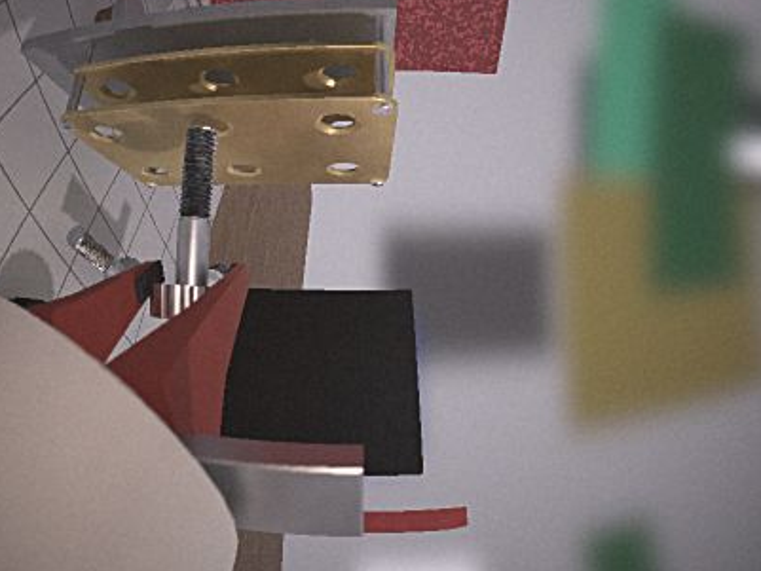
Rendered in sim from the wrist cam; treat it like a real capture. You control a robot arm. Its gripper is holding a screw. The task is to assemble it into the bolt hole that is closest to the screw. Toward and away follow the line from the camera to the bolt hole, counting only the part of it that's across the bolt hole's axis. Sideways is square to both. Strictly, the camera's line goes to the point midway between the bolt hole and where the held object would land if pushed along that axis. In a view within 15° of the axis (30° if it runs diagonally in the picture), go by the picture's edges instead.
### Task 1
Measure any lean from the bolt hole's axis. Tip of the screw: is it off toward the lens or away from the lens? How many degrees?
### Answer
Toward the lens, 3.7°
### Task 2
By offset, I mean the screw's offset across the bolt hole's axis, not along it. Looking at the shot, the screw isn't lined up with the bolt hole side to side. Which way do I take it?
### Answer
Right
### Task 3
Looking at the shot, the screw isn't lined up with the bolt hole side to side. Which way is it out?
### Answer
Left
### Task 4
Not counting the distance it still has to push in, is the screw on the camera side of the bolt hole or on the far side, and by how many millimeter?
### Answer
On the camera side, 7.8 mm.
